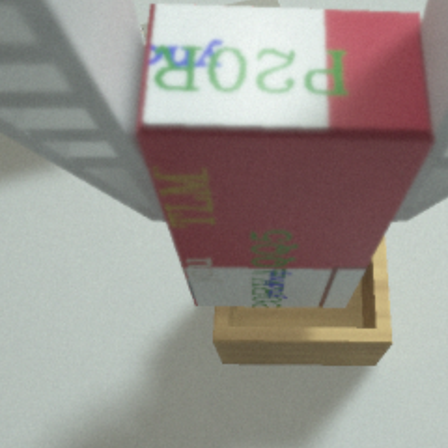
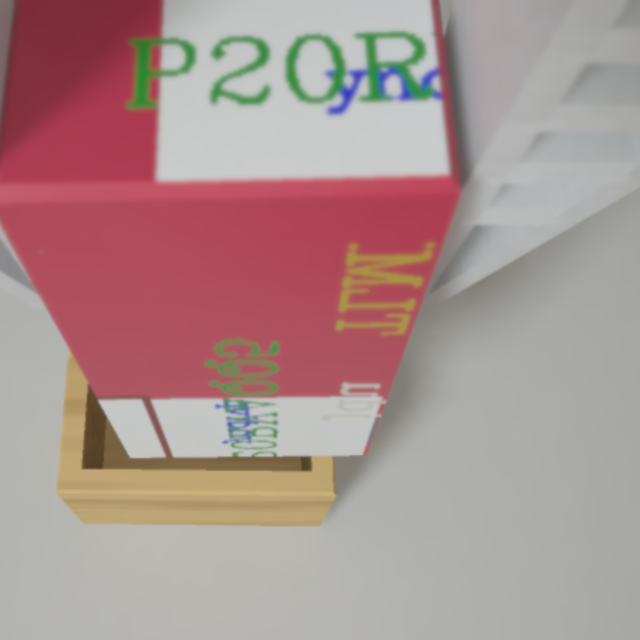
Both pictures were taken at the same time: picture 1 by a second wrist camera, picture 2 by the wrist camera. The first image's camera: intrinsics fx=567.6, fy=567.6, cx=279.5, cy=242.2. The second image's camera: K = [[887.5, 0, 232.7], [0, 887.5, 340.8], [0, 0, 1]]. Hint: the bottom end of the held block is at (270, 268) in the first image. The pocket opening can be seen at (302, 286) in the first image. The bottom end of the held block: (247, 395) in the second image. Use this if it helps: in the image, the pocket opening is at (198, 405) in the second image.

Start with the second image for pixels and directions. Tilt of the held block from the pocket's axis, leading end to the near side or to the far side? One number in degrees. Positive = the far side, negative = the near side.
-1
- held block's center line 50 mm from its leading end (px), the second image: (229, 171)
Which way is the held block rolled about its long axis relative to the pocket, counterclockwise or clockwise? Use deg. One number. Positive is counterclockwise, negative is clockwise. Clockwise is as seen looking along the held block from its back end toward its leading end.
1
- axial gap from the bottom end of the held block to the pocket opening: 7.7 mm
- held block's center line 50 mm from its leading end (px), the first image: (282, 122)
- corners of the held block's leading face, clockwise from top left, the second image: (142, 343), (352, 340), (359, 450), (138, 453)
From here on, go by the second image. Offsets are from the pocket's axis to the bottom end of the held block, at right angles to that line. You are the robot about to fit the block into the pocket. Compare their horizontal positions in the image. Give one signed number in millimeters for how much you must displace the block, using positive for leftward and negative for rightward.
+6.4 mm
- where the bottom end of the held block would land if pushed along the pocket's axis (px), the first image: (271, 281)
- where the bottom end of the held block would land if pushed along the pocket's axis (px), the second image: (246, 413)
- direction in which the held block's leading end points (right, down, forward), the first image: [-0.04, 0.38, 0.92]
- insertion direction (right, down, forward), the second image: [0.00, 0.37, 0.93]
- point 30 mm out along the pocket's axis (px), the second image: (187, 317)
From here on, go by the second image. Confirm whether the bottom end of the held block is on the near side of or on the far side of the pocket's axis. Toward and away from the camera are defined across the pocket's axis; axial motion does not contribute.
near side
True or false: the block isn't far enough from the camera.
True
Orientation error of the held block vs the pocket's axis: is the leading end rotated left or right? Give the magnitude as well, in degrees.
right, 2 deg
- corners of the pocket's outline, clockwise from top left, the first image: (232, 246), (372, 248), (376, 328), (228, 326)
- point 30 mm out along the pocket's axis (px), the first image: (309, 225)
